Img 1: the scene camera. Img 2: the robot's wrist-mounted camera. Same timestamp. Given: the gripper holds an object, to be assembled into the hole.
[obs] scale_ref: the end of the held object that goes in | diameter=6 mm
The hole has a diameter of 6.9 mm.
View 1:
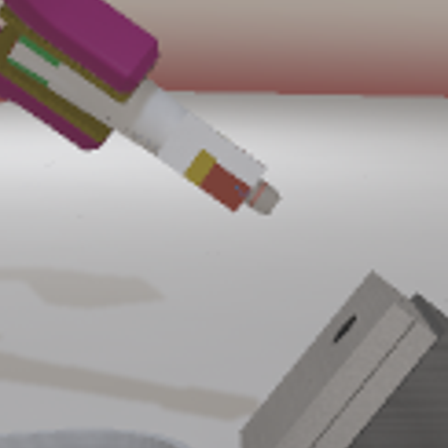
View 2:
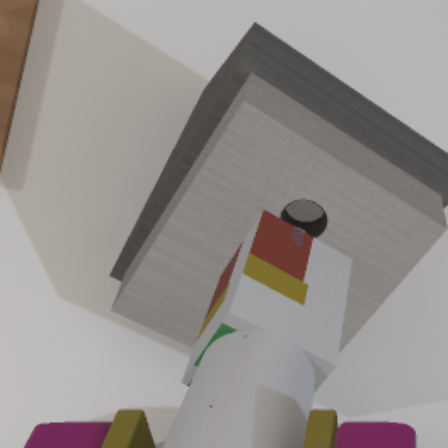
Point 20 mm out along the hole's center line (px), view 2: (298, 294)
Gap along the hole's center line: 25.9 mm
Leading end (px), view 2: (293, 241)
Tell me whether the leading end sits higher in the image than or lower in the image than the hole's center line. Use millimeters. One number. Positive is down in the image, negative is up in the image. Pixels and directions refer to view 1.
-11.0
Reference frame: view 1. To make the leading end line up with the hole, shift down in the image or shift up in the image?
Down
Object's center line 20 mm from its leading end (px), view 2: (266, 344)
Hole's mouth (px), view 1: (344, 329)
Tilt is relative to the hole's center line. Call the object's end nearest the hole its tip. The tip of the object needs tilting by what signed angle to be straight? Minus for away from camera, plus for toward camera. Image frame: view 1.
-4°
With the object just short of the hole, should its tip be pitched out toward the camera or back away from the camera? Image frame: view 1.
Back away from the camera
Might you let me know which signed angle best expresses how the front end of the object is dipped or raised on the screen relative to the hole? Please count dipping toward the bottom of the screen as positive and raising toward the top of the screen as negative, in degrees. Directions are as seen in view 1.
-2°
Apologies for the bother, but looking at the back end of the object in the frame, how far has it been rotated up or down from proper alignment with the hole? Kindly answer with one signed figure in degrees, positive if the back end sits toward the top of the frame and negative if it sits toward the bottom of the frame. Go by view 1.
-2°
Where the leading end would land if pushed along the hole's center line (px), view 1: (373, 283)
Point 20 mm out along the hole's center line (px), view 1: (266, 269)
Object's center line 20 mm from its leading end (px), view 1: (192, 147)
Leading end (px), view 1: (274, 206)
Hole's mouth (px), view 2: (304, 220)
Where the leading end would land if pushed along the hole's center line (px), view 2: (302, 147)
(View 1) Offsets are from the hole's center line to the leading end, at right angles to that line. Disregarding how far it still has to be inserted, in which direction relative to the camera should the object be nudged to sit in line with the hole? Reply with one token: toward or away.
toward
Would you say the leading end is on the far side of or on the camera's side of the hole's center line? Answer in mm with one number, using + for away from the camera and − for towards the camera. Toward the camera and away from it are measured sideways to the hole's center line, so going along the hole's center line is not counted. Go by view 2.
-12.4
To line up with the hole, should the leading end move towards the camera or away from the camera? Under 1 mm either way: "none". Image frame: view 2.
Away
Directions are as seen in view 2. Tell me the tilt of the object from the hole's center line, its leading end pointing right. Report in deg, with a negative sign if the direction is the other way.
5
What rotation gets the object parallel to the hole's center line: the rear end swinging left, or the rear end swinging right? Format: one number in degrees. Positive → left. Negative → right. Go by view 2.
-5
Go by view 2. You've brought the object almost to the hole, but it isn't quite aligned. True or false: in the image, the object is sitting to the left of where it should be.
True
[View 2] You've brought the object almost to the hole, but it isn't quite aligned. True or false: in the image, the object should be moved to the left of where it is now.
False
